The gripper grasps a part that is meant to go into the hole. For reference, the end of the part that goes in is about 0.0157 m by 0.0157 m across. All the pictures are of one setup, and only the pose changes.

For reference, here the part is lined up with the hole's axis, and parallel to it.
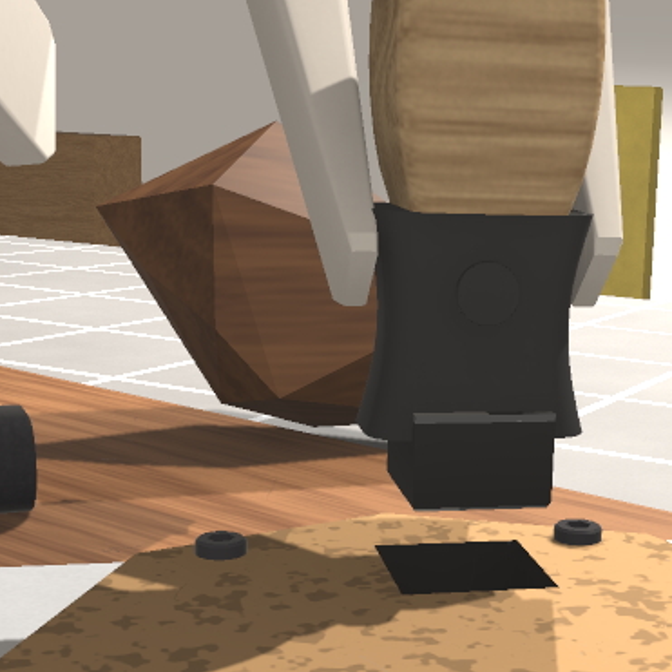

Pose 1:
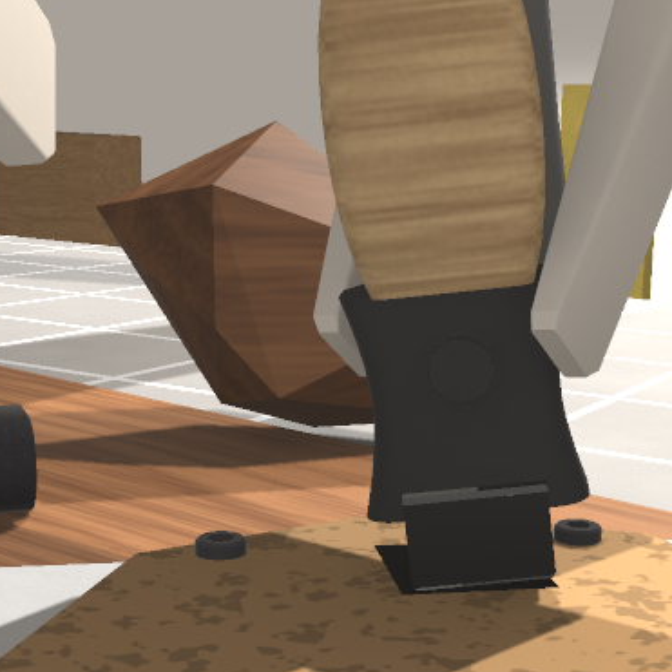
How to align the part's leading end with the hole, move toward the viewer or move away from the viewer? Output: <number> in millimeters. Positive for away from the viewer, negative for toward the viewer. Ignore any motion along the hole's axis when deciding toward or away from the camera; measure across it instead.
2.4
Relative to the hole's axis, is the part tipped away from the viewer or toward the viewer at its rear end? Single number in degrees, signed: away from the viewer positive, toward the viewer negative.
-1
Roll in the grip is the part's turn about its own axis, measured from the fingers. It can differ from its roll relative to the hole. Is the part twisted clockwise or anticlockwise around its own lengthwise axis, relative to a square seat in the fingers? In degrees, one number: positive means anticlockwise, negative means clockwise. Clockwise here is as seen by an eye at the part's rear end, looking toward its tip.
27
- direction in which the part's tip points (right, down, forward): [0.10, 0.97, 0.21]

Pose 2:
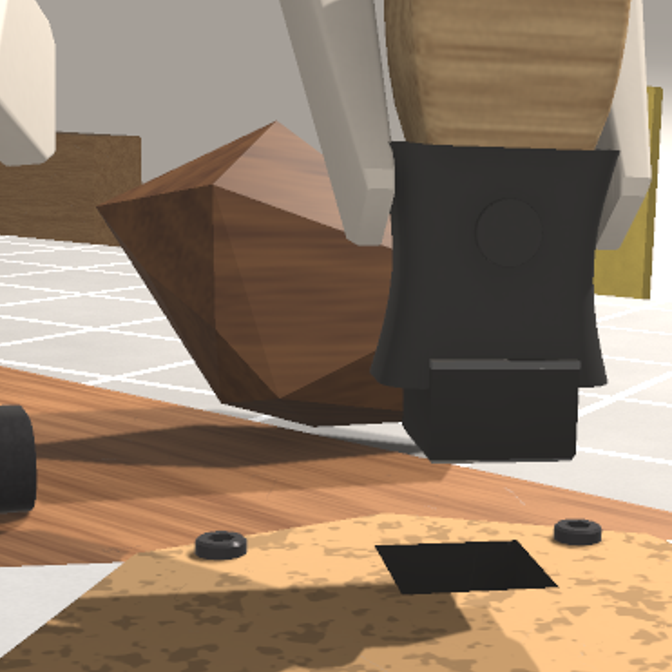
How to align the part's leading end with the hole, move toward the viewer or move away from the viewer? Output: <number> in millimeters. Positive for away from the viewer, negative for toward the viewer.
6.9
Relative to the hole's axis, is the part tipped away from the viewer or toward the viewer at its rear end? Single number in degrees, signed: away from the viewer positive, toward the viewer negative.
0
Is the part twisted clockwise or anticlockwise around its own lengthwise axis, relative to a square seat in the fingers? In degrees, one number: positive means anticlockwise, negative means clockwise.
-1
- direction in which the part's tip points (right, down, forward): [-0.04, 0.98, 0.18]

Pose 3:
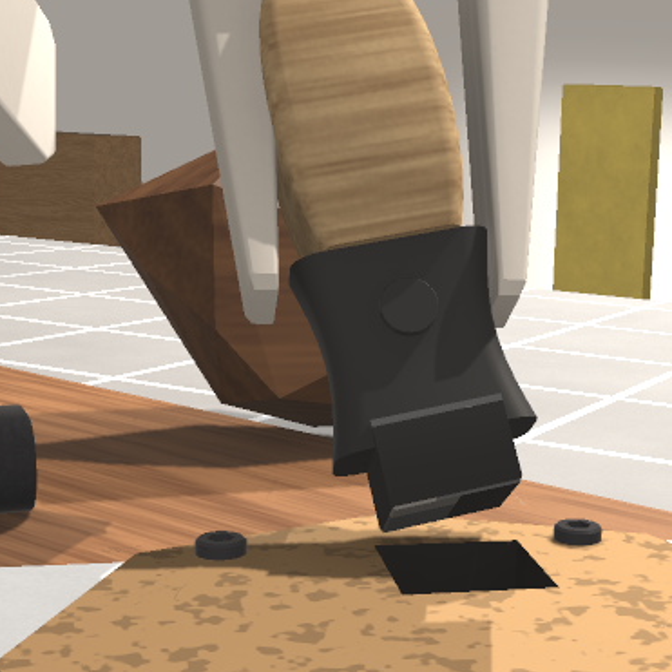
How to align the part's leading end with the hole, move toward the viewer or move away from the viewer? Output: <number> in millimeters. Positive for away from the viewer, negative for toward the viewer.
-5.9
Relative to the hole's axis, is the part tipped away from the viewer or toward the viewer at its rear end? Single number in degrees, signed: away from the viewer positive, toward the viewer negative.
25
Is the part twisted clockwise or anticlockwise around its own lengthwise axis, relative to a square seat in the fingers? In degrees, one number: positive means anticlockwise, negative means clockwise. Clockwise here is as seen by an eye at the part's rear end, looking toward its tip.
-3
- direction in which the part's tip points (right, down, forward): [0.25, 0.94, -0.23]

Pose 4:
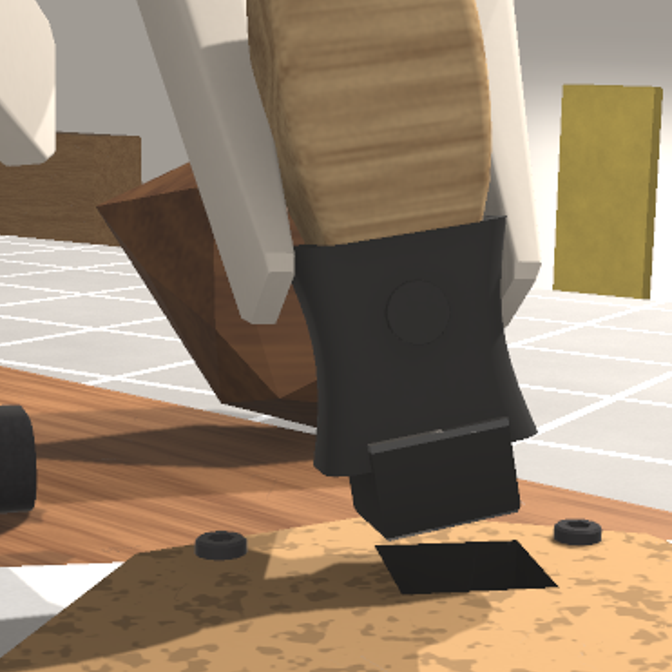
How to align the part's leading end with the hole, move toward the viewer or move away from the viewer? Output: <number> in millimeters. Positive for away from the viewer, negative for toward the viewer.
0.8
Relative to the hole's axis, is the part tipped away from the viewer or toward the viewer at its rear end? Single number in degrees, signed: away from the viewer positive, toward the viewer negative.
2
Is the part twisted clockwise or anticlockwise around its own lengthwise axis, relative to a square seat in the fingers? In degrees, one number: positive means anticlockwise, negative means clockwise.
-5
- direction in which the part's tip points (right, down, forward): [0.15, 0.98, 0.16]

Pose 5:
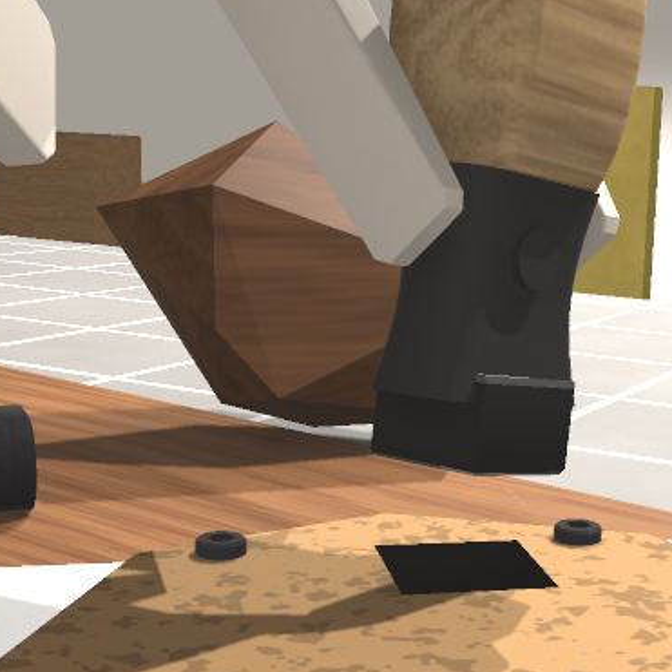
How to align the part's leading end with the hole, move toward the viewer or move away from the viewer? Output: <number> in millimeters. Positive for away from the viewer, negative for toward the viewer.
1.9
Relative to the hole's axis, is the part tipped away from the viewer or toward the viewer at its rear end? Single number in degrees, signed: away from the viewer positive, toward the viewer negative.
8
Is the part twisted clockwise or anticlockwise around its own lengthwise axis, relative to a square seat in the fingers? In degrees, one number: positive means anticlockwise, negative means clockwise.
2
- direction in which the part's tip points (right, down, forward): [-0.12, 0.99, 0.04]

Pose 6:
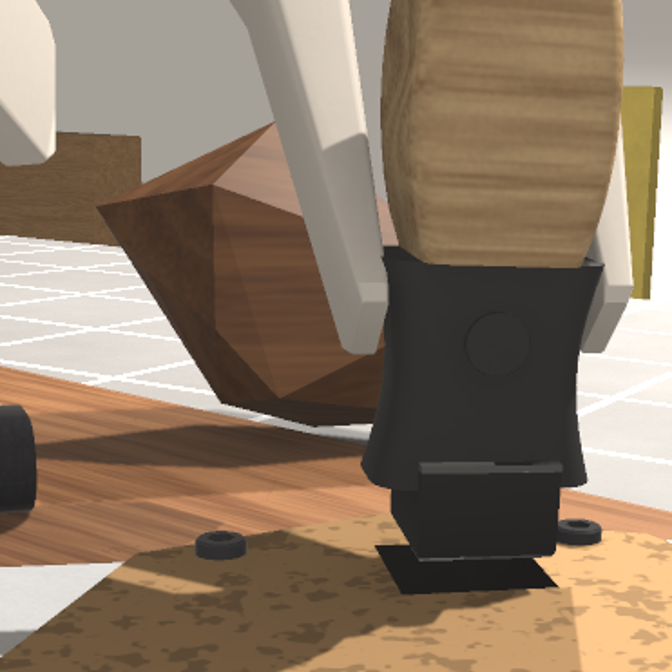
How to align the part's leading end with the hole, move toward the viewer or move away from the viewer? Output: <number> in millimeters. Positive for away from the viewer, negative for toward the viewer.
1.6
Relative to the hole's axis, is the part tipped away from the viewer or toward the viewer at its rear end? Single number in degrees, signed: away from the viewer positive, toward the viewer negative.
-2
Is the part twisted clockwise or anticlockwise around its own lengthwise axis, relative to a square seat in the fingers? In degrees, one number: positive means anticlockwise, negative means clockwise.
0
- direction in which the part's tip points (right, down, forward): [-0.06, 0.97, 0.22]

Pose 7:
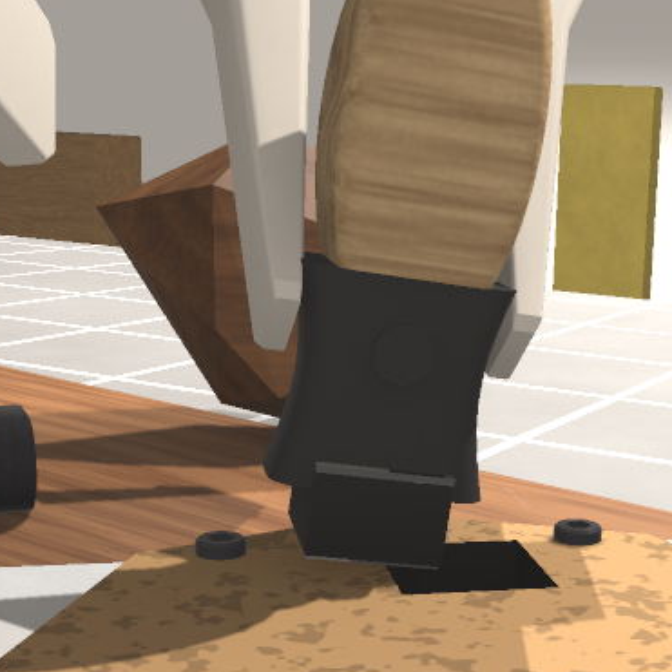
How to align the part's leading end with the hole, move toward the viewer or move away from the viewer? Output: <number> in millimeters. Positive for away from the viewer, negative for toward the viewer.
-2.3
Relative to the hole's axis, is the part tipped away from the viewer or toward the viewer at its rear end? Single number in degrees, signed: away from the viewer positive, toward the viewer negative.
2
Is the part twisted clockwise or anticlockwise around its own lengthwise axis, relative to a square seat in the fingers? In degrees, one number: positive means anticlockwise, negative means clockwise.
0
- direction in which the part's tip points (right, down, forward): [-0.17, 0.97, 0.15]
